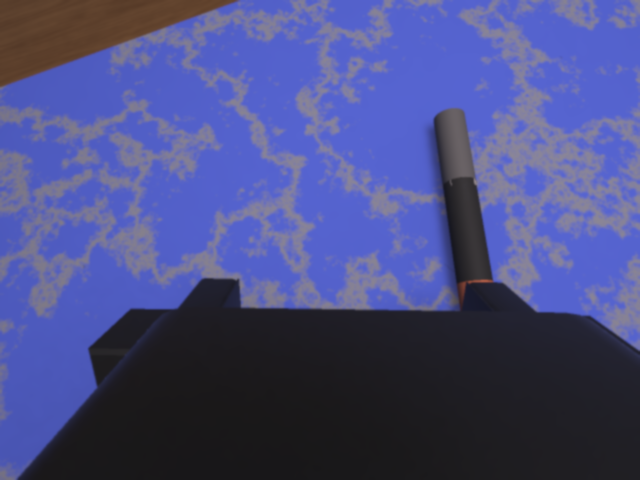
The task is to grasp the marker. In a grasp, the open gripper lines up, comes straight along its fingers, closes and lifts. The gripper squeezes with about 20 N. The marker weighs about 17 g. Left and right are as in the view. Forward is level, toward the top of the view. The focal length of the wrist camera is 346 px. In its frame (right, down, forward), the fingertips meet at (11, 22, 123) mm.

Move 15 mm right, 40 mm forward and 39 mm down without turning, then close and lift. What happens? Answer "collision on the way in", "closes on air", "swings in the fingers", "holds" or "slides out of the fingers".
collision on the way in

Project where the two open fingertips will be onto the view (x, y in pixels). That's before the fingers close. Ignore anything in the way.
(293, 230) and (452, 232)

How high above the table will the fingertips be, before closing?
6 mm

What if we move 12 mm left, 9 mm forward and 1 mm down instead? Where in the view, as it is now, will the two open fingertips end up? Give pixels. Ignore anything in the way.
(211, 277) and (426, 280)

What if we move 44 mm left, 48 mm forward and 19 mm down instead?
(160, 200) and (335, 202)

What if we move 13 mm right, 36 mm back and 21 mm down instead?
(280, 401) and (486, 404)

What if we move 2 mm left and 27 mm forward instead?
(240, 230) and (448, 233)

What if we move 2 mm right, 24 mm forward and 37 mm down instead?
(265, 260) and (430, 262)
